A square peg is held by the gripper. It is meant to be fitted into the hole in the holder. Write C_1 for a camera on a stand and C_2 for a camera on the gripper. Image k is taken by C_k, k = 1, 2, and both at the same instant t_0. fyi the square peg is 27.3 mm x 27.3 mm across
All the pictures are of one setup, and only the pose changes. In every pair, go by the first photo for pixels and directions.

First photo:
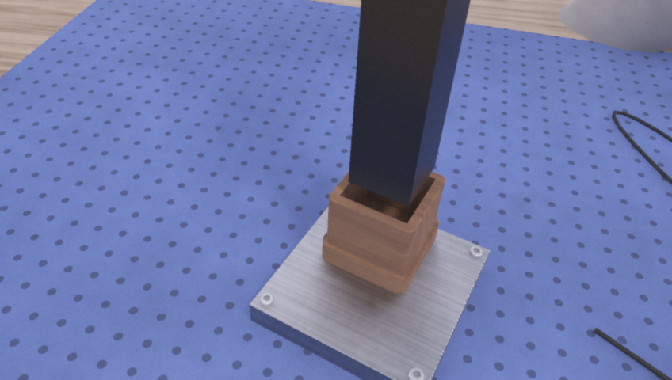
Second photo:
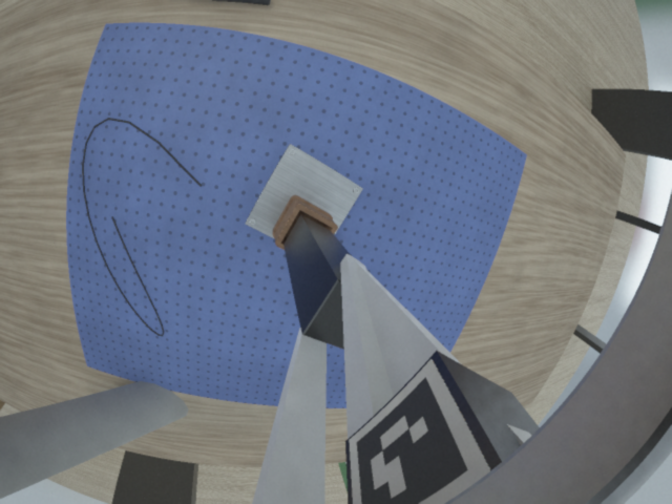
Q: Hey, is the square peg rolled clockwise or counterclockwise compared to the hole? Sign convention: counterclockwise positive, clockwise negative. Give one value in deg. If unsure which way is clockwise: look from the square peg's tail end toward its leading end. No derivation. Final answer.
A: 0

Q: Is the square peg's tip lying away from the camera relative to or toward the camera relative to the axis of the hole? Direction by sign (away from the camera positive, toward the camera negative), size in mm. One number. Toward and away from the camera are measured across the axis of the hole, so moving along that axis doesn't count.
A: 0

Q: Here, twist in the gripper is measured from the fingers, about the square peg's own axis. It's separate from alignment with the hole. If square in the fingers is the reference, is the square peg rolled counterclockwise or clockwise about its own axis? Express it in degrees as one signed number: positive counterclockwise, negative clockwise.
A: 3

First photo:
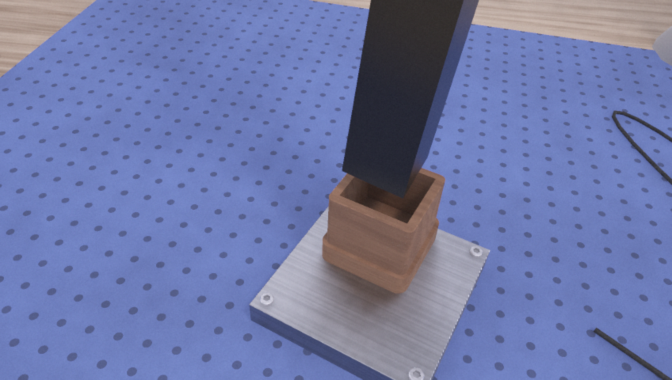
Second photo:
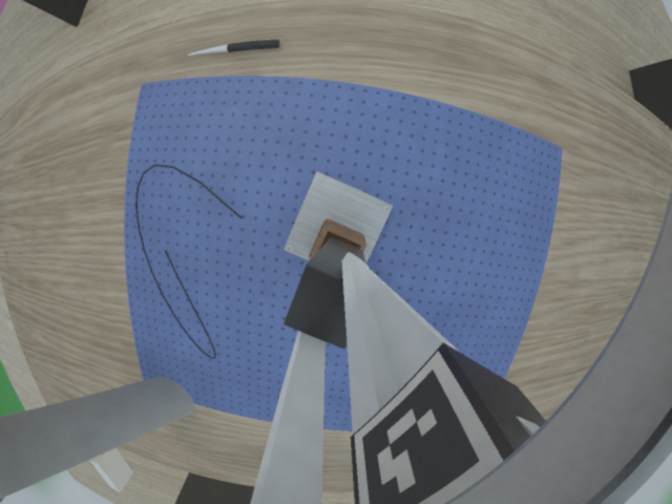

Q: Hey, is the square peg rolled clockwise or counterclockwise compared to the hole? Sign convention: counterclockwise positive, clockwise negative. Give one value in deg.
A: 2

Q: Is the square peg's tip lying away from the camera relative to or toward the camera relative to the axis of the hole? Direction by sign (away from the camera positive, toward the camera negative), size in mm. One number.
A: 1

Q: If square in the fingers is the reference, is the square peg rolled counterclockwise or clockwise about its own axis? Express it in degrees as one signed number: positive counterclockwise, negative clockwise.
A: 12

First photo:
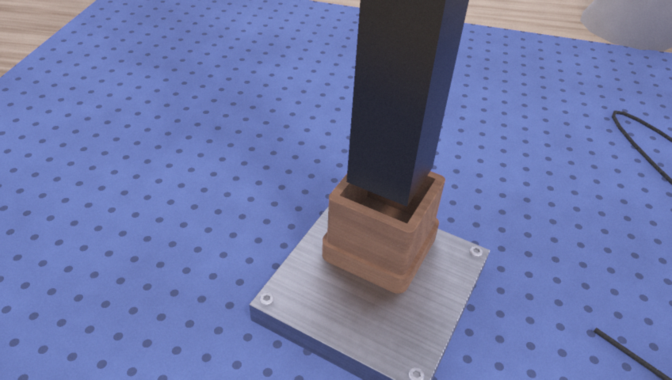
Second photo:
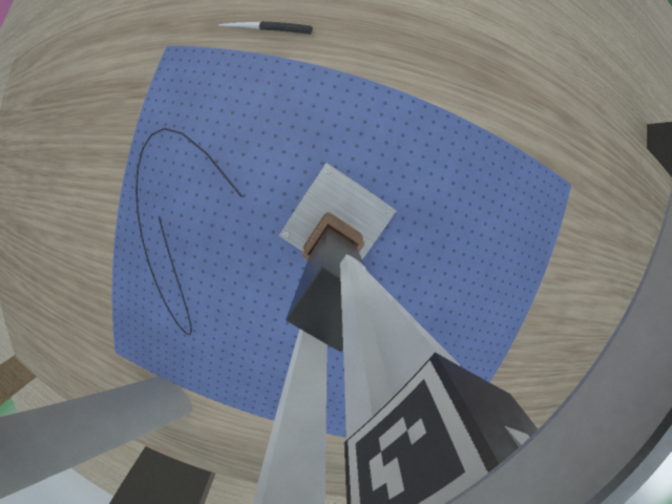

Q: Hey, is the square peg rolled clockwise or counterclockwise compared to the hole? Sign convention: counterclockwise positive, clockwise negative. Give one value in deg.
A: 0

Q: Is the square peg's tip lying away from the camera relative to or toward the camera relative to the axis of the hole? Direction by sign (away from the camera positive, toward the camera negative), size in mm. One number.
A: 0

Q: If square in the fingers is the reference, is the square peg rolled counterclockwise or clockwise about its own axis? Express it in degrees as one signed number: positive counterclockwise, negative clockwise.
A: 0

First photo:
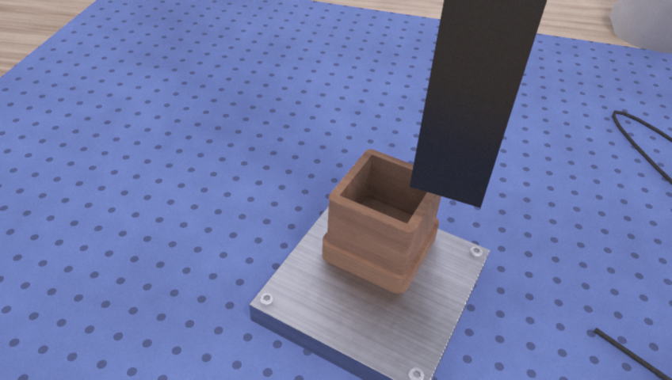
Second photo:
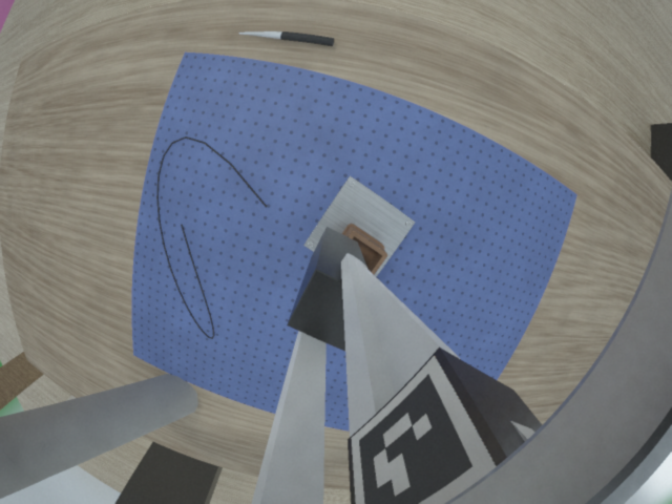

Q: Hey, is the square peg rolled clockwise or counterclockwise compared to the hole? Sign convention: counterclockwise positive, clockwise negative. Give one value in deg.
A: 7

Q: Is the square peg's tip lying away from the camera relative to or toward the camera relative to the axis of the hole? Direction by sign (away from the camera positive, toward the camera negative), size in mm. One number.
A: -7

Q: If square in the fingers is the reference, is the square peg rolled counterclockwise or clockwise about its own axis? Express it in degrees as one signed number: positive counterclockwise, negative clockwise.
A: 7

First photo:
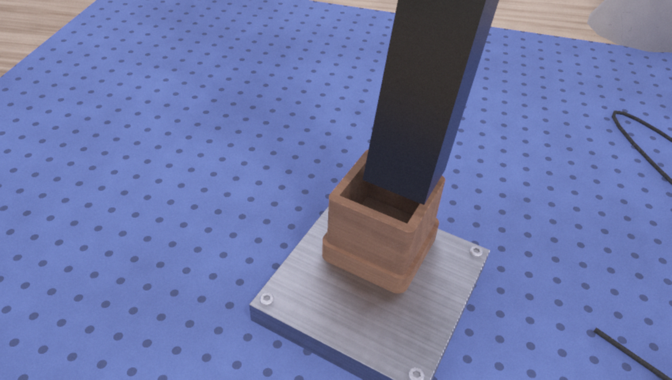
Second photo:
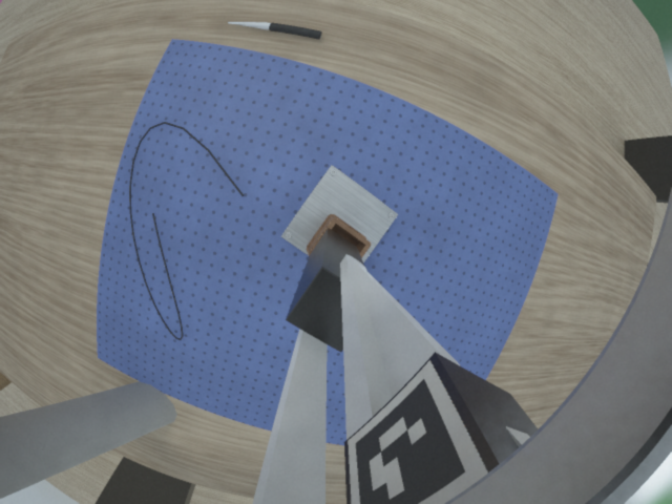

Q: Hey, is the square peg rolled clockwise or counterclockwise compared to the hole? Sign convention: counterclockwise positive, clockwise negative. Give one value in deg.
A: 2

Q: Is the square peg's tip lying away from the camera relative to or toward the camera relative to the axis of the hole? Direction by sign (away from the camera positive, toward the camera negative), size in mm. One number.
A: 2

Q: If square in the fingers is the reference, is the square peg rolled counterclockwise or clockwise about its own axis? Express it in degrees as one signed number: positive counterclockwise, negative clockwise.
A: 0
